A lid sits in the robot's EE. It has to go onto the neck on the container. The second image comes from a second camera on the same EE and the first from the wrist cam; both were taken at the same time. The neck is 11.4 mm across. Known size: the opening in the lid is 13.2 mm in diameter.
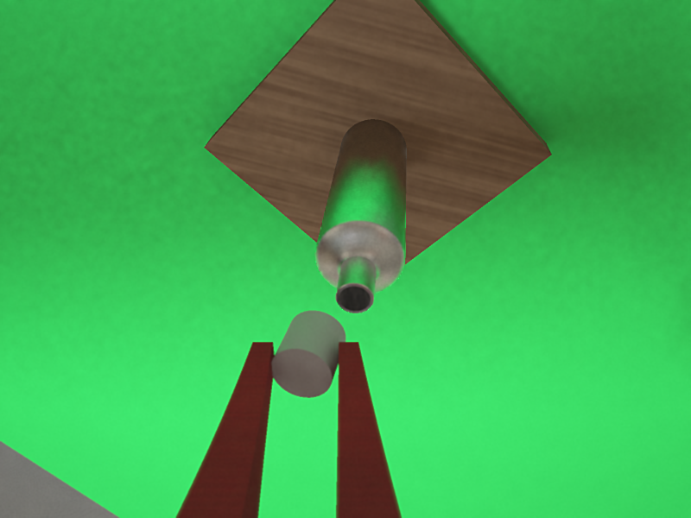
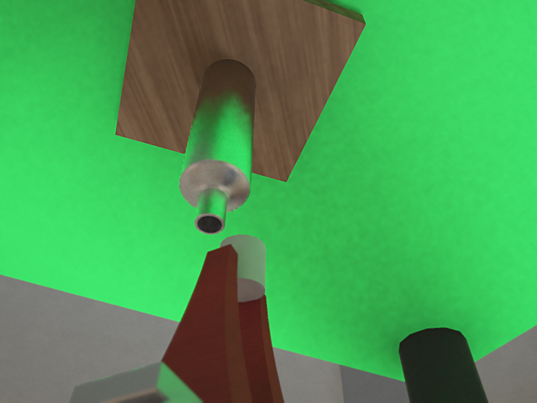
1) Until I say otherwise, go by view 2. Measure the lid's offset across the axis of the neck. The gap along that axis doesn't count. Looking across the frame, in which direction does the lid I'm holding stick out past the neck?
To the right.

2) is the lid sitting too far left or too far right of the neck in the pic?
too far right

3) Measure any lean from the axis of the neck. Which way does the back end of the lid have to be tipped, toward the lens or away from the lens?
Toward the lens

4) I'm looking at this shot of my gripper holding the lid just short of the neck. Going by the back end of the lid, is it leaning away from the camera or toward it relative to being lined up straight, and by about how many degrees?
Away from the camera, 8°

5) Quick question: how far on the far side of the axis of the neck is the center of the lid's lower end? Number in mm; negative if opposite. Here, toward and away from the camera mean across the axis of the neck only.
4.1

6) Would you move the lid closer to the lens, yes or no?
Yes

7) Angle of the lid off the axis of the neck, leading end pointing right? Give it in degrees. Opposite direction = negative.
-1
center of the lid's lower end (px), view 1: [317, 333]
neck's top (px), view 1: [354, 298]
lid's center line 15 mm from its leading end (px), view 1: [304, 367]
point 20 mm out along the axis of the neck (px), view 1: [348, 345]
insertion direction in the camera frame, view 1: [0.09, -0.56, 0.82]
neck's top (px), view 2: [209, 224]
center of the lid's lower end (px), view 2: [242, 247]
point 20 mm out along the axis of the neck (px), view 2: [203, 266]
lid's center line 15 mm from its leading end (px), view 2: [240, 283]
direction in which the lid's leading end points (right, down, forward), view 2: [0.01, -0.77, 0.63]
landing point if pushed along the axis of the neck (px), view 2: [243, 235]
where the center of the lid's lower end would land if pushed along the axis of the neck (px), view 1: [320, 320]

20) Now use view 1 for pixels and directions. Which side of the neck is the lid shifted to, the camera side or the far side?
The far side, 10.2 mm.
